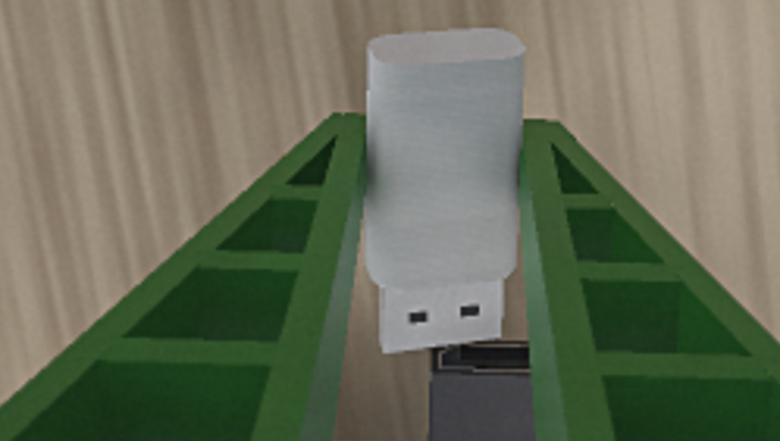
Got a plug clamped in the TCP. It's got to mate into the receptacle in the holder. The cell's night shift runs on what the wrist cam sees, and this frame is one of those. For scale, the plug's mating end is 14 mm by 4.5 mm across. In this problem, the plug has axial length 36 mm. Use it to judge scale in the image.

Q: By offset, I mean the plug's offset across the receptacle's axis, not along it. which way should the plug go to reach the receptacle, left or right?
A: right
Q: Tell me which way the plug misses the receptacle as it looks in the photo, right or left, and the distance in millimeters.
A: Left, 7.7 millimeters
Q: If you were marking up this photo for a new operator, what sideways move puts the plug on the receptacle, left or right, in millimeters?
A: Right, 7.7 mm
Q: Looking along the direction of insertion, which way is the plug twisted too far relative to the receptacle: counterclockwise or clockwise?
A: counterclockwise
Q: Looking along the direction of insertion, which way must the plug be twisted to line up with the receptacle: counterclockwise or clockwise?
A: clockwise
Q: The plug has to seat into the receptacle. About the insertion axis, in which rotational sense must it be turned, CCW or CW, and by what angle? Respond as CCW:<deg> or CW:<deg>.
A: CW:15
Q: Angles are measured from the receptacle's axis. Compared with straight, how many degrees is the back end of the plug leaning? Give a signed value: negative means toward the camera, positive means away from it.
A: -2°
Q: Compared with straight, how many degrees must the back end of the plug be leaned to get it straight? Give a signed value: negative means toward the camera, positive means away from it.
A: +2°
